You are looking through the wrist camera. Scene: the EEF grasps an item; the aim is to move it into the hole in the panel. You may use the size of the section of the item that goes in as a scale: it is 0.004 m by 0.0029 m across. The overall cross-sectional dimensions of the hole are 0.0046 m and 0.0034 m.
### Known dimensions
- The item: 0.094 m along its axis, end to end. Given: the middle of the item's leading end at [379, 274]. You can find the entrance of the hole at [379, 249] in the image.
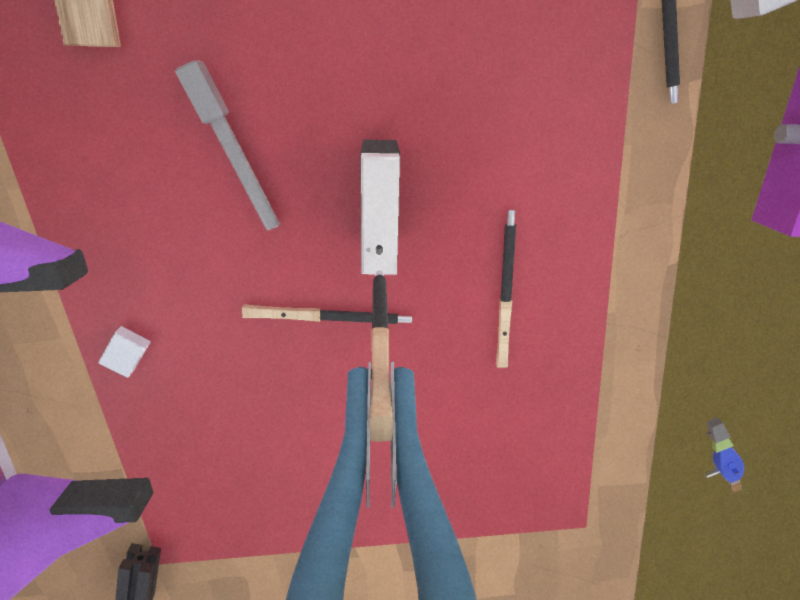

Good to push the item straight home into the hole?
Yes. It's lined up and straight, so push it straight in.
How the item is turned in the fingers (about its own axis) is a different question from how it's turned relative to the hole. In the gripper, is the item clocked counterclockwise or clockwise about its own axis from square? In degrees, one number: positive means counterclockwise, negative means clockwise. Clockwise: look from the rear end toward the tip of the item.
0.0
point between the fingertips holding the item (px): [380, 378]
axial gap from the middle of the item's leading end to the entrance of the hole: 29.4 mm
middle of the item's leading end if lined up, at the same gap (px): [379, 274]
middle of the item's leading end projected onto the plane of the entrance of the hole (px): [379, 249]
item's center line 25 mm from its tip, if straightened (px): [379, 301]
